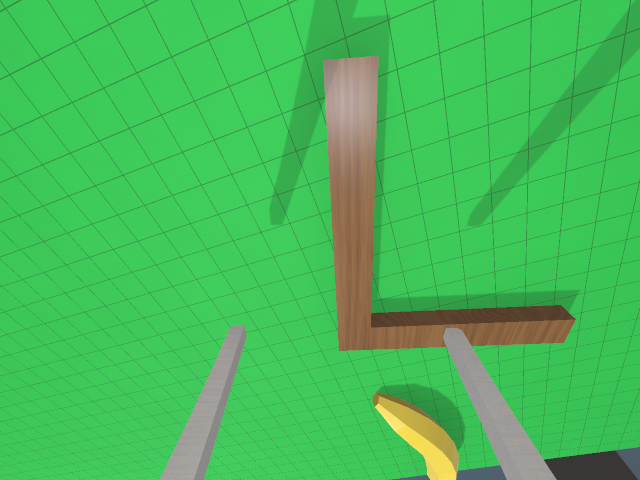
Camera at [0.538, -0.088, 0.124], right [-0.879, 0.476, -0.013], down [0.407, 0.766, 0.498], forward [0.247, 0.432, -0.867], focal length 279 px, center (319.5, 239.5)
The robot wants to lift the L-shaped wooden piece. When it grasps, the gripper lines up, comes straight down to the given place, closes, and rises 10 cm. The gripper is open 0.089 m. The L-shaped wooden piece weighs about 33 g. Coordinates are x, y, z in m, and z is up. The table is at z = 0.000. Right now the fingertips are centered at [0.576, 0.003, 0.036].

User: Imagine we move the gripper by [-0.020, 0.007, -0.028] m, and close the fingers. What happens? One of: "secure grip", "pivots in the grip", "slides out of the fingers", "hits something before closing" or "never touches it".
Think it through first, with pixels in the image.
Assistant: Open fingertips: [297, 284] and [466, 285]
Their height above the table: 0.008 m
Way in: clear.
The fingers overlap it by 0.003 m from their tips.
Width at the pads: 0.018 m
Once gripped, the pads press on it head-on.
Weight: about 33 g
Center of mass: [405, 281], 0.028 m horizontally from the middle of where it's gripped
The pads can hold that.
Answer: secure grip

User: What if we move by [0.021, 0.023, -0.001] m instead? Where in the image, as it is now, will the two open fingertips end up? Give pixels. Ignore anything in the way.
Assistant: [238, 371] and [415, 373]
